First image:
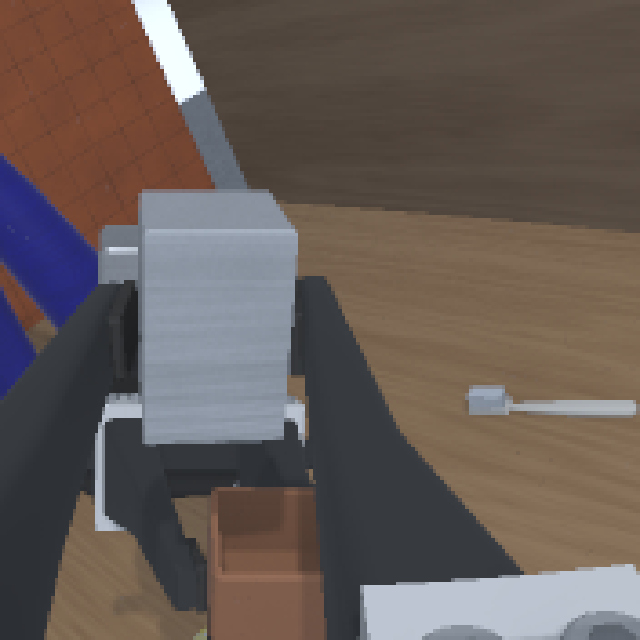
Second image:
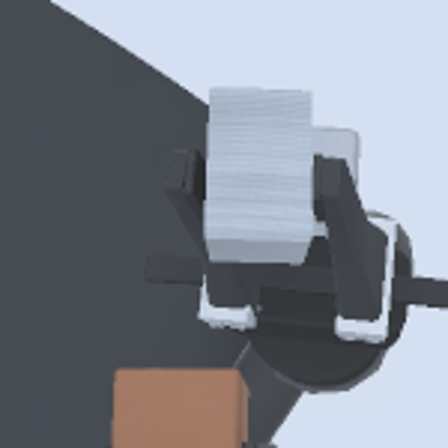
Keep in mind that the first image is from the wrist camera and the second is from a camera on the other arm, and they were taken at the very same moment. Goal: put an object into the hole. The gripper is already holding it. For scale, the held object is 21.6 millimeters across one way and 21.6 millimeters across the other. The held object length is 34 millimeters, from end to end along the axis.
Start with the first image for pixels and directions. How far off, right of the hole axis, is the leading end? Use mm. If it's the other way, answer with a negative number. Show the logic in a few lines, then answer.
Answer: Leading end at (206, 410), hole at (277, 530)
Gap along the axis ≈ 28.3 mm
Pushed straight in, it lands at (199, 532)
Its miss has a component of 77.0 px left
Scale that way ≈ 5.38 px/mm
Offset = 77.0 / 5.38 = 14.3 mm
=> -14.3
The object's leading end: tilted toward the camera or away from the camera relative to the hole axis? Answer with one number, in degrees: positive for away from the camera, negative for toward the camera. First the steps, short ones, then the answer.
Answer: Leading end at (206, 410)
30 mm back along its center line: (212, 236)
If it were straight, that would be at (217, 246)
The difference has a component of 10.3 px away from the camera
At about 2.88 px/mm, that's 10.3 / 2.88 = 3.6 mm
Its tail end leans asin(3.6 / 30) = 7° that way, so its leading end points toward the camera
=> -7
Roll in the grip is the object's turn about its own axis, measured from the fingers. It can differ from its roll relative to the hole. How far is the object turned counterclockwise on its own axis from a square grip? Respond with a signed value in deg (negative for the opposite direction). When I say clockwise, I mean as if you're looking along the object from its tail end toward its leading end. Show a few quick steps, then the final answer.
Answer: Across its leading end, its midline runs from (145, 412) to (267, 408)
Square in the fingers, that would run from (145, 406) to (268, 413)
So it's rolled about 10° counterclockwise
=> 10
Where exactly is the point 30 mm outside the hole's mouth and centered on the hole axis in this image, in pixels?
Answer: (294, 402)
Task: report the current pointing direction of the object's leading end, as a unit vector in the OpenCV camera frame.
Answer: [-0.06, 0.92, 0.38]
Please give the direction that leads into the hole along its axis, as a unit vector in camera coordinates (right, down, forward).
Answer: [-0.09, 0.87, 0.49]
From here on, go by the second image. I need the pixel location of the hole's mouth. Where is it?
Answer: (185, 379)
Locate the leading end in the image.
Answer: (257, 252)
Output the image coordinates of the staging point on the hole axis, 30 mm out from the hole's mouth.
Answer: (190, 245)
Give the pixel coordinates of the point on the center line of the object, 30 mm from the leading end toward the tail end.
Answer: (259, 125)
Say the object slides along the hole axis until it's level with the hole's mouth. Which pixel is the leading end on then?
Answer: (255, 380)
